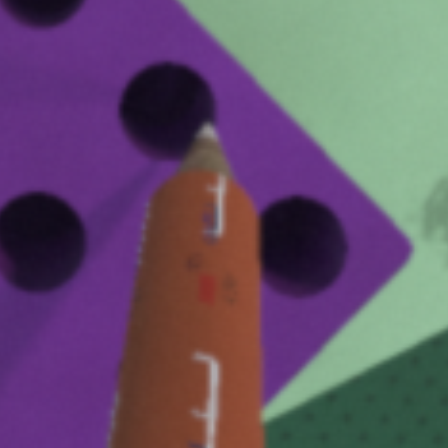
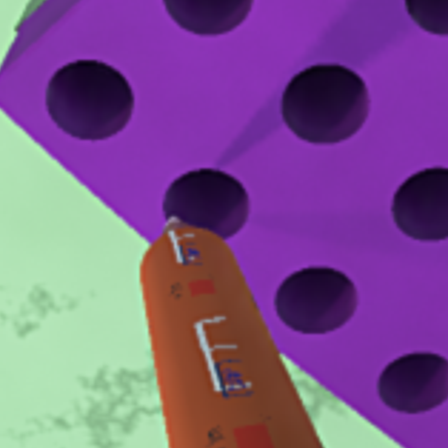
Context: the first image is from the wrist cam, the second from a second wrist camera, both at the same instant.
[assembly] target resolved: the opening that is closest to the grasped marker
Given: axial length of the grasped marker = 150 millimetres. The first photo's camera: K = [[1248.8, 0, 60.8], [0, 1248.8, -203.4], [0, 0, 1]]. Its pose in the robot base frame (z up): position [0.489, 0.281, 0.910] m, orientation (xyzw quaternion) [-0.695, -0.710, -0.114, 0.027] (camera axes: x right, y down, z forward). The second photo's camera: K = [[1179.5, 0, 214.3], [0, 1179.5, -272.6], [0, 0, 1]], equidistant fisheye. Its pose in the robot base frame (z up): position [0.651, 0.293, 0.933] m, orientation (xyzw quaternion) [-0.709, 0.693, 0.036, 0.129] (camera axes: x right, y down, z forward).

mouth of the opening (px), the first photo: (168, 111)
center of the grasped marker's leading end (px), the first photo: (208, 128)
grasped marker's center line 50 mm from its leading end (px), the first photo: (198, 265)
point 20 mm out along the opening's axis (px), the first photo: (175, 128)
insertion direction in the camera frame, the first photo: [0.02, 0.10, 1.00]
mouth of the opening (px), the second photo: (206, 206)
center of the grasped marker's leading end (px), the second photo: (173, 221)
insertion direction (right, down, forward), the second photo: [0.02, -0.09, 1.00]
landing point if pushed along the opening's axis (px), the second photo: (175, 199)
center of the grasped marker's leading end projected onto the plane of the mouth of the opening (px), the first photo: (203, 120)

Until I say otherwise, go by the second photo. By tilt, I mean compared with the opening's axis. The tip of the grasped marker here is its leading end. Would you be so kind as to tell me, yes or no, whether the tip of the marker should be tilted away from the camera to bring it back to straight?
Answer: No

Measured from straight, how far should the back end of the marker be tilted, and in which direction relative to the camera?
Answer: 14°, away from the camera

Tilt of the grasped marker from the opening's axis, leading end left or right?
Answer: left

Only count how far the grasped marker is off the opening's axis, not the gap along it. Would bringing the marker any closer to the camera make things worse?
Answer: Yes

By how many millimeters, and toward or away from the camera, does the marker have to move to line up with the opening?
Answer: 1.1 mm away from the camera.

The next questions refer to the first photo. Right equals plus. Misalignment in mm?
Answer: 6.8 mm

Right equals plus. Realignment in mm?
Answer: -6.8 mm
